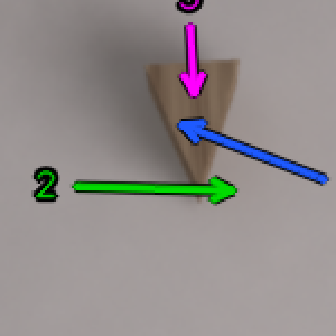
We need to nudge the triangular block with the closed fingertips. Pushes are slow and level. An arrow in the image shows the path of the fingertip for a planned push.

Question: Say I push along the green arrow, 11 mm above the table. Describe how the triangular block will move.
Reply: It slides, and turns counterclockwise by about 35° (seen from above).
